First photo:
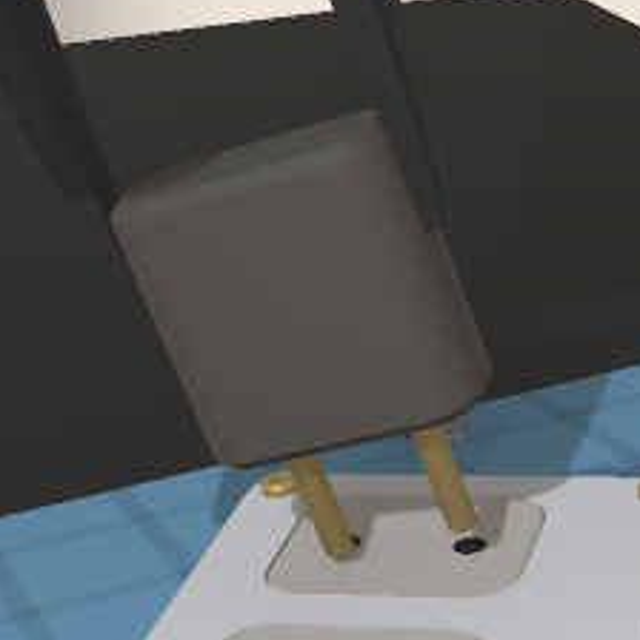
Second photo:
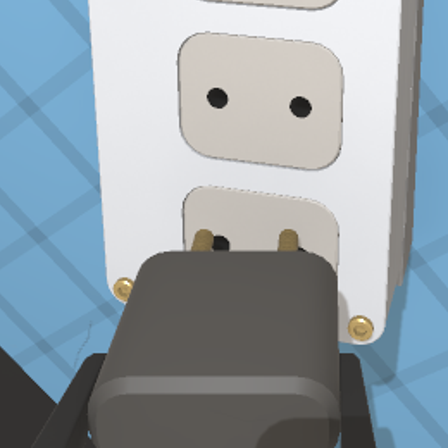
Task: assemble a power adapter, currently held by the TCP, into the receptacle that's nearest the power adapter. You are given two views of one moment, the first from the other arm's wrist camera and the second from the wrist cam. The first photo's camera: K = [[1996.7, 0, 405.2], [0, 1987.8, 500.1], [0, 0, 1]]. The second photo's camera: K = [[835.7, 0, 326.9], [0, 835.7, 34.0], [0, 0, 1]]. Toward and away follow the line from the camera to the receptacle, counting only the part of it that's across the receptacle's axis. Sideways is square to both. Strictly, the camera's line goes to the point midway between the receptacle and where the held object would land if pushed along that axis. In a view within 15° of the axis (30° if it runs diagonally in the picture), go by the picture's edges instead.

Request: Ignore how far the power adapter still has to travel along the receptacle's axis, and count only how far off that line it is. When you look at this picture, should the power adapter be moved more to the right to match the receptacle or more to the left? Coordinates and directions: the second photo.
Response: right
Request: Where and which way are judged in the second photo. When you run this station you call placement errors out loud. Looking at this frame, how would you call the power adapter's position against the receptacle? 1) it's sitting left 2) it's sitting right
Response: 1
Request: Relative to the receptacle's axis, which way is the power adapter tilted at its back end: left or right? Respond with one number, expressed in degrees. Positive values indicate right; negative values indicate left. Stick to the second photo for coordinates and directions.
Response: 12
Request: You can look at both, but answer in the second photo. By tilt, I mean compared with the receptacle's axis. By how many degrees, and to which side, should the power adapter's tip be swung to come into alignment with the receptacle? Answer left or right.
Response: 12 degrees, right
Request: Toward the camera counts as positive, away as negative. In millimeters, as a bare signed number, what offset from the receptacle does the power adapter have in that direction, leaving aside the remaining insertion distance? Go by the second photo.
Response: 4.6
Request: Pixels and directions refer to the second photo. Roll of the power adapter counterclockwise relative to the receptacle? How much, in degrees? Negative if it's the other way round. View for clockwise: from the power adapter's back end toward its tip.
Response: 1
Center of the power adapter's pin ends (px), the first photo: [402, 539]
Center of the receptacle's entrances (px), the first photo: [406, 544]
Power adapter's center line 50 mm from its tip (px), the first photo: [271, 217]
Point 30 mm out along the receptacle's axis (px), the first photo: [378, 355]
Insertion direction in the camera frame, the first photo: [0.13, 0.88, 0.46]
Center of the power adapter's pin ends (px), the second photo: [246, 236]
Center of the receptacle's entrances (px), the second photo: [259, 250]
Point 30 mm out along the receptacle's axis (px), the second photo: [213, 330]
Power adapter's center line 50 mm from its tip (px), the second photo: [219, 393]
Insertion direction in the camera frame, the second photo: [0.23, -0.29, 0.93]
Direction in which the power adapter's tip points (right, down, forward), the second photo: [0.00, -0.30, 0.95]
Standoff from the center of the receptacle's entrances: 4.2 mm
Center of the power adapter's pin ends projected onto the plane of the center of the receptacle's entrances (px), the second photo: [252, 227]
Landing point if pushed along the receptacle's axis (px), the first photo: [406, 565]
